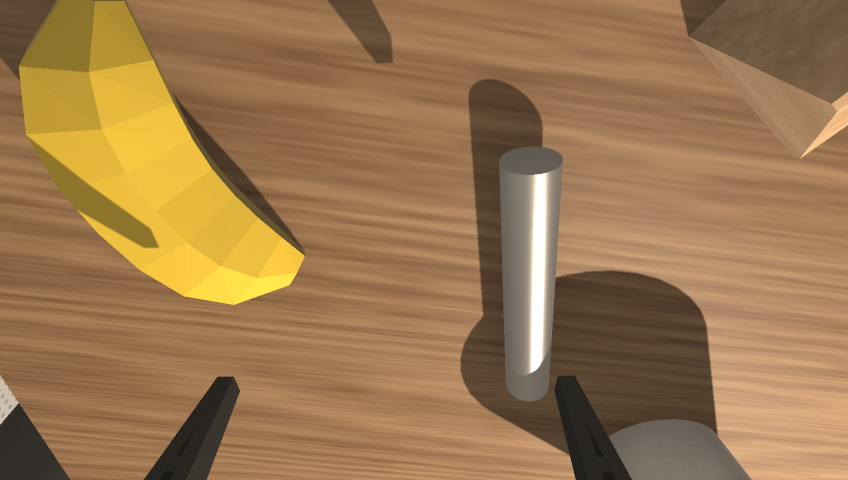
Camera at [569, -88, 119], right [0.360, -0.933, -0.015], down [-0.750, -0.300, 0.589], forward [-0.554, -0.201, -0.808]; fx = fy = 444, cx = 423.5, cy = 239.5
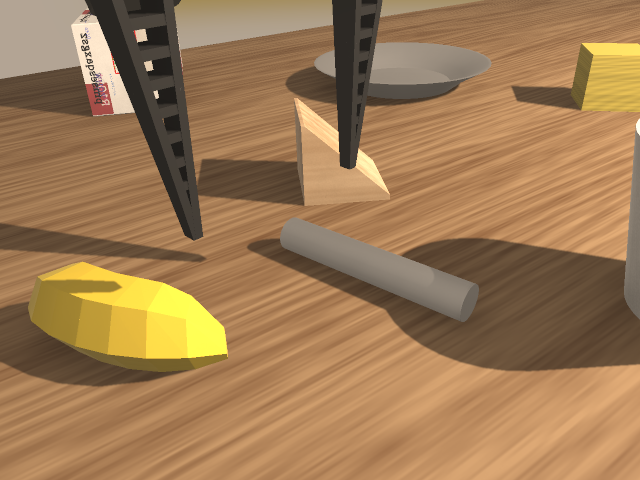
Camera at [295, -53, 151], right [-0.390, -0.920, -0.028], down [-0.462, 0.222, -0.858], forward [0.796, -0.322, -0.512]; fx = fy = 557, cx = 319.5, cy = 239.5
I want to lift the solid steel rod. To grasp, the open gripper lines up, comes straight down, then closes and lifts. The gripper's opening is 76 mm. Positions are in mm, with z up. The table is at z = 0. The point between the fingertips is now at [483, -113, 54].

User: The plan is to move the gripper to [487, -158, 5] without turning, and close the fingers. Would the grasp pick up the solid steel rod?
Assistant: Yes
